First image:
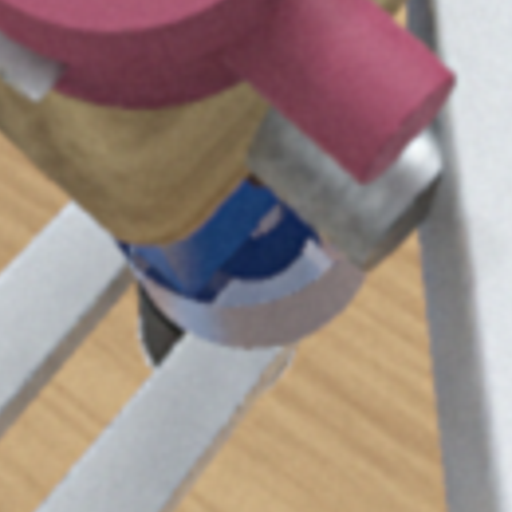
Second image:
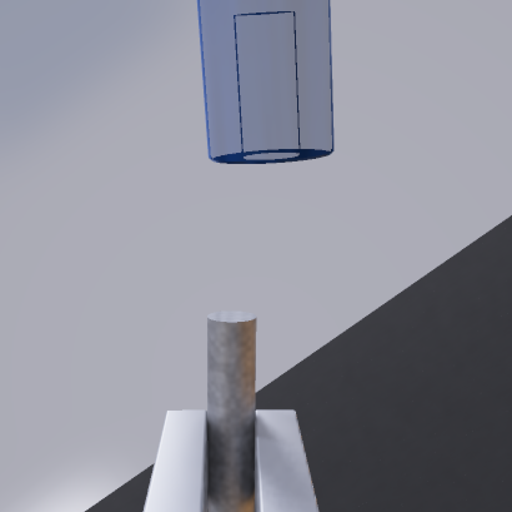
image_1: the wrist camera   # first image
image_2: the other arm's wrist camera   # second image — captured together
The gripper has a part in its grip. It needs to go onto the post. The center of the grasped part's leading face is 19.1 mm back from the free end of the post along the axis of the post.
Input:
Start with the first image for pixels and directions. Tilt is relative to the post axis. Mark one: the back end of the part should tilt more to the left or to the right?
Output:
right
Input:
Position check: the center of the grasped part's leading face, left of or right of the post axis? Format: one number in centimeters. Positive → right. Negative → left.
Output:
+0.05
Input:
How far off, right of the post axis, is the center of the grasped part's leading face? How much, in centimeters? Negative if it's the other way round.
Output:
+0.05
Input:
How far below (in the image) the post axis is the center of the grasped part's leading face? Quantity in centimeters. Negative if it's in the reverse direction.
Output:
+0.59
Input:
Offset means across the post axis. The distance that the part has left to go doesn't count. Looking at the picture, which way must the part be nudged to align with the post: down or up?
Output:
Up
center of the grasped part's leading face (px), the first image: (253, 223)
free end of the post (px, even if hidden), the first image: (237, 177)
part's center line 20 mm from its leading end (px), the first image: (229, 155)
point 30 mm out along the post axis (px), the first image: (249, 78)
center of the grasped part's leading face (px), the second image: (271, 156)
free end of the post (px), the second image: (231, 316)
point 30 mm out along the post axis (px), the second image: (233, 53)
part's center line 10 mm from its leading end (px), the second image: (266, 60)
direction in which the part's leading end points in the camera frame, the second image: [0.06, 0.94, 0.34]
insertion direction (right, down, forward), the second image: [-0.01, 0.96, 0.29]
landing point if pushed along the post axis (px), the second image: (268, 324)
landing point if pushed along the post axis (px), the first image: (244, 272)
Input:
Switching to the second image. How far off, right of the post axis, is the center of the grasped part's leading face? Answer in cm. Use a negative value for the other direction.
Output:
+0.44
